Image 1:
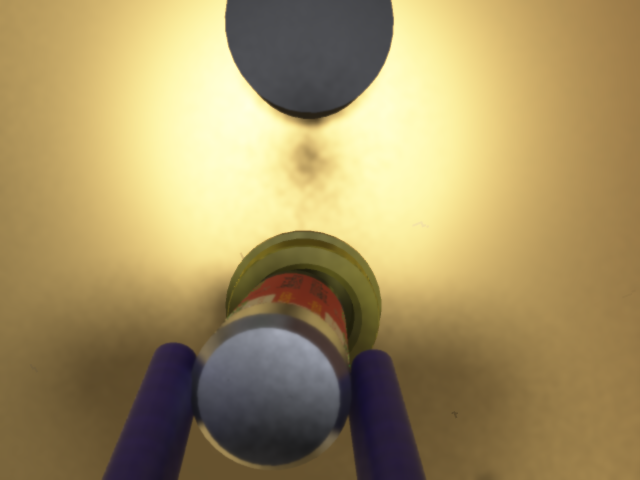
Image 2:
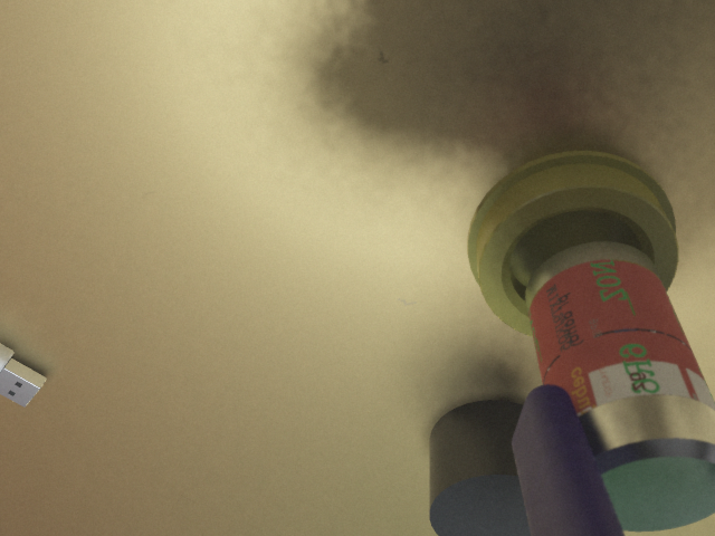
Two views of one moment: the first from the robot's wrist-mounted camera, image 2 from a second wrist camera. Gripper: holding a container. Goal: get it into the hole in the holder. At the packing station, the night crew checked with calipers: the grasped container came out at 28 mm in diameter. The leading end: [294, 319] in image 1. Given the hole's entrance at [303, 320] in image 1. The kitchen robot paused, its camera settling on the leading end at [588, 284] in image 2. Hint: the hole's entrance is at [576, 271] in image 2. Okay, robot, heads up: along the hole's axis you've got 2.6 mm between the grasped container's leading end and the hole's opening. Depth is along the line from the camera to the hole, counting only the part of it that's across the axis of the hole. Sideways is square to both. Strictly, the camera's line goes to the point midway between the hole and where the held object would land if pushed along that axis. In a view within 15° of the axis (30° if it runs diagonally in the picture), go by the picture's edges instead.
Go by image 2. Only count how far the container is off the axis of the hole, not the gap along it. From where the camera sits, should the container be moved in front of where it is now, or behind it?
in front
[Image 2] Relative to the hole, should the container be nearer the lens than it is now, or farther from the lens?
Nearer
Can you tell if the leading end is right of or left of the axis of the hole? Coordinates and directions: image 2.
right
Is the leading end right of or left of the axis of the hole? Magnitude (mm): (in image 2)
1.6 mm right
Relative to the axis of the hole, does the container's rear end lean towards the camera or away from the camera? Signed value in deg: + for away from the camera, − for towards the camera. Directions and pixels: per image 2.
+7
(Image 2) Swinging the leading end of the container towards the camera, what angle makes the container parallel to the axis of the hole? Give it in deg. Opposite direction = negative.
-7
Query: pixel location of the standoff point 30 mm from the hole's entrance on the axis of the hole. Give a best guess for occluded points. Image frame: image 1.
[303, 369]
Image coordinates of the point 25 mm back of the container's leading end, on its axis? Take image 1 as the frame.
[284, 348]
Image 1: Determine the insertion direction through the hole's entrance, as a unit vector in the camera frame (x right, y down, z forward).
[-0.03, -0.19, 0.98]
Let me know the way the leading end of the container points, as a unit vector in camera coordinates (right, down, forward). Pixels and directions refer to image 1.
[0.03, -0.09, 1.00]
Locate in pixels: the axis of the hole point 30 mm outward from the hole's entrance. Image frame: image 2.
[604, 364]
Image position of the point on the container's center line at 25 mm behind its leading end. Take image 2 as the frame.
[616, 373]
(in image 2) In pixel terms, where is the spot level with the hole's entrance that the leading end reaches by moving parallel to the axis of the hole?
[586, 277]
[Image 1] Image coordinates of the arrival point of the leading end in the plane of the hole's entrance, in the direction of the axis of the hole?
[294, 315]
